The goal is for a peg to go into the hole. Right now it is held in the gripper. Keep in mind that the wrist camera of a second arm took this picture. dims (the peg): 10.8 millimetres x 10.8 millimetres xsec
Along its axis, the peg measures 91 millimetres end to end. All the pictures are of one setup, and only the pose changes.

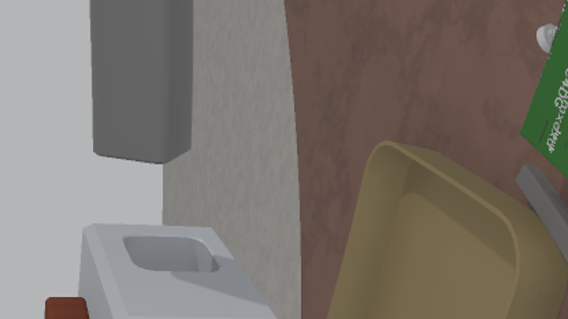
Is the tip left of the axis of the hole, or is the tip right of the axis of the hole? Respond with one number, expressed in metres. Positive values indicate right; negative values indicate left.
-0.0053
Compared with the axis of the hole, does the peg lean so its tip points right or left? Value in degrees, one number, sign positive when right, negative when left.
4
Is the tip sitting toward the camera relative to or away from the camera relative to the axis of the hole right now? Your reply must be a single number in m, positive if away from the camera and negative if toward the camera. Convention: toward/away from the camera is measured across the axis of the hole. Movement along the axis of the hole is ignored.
-0.0017
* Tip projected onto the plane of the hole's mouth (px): [133, 251]
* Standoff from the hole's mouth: 0.0144 m

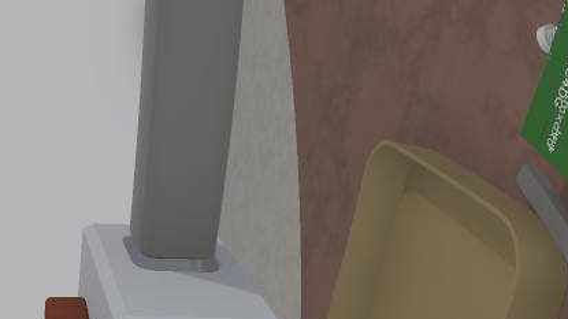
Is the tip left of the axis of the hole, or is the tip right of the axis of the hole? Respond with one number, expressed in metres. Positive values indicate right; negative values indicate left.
-0.0001
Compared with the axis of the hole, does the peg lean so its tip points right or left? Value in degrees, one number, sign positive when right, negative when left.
0
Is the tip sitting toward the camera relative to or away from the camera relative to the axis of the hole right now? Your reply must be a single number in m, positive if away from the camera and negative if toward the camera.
0.0004
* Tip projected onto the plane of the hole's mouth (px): [170, 250]
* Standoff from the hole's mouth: 0.0010 m

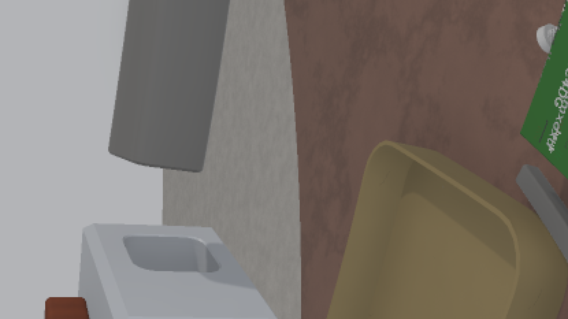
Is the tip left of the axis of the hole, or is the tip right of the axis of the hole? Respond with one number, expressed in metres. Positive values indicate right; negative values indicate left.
-0.0037
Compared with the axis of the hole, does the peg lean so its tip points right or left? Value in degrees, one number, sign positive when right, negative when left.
-4
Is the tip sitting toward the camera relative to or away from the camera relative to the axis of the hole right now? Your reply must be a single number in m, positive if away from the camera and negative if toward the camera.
0.0016
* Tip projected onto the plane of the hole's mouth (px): [146, 244]
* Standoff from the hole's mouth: 0.0122 m

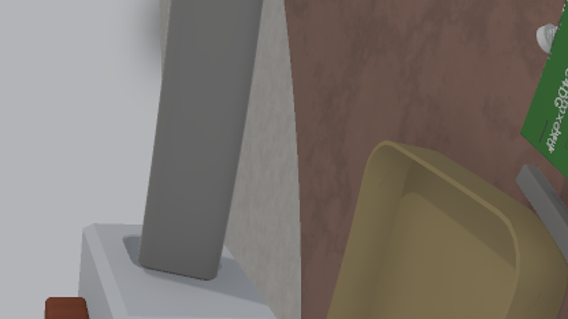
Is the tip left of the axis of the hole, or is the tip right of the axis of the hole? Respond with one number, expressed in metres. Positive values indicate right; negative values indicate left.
0.0013
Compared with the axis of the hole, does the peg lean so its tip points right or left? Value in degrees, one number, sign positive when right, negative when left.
-2
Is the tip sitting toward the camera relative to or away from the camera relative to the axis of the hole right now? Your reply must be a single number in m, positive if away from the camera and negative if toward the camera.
-0.0036
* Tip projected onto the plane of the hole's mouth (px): [178, 263]
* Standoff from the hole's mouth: 0.0004 m

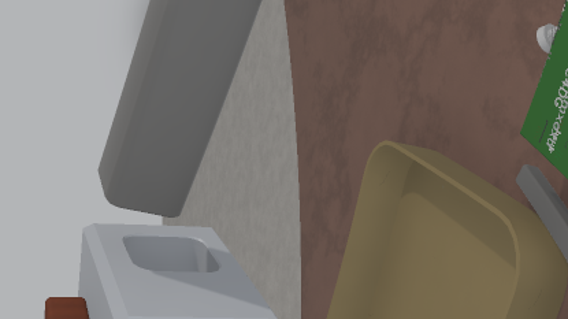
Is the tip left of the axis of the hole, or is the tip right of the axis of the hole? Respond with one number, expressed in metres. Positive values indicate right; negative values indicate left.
-0.0055
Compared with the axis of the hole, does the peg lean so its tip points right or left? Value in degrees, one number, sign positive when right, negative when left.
-13
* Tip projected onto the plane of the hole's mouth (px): [132, 247]
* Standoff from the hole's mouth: 0.0081 m
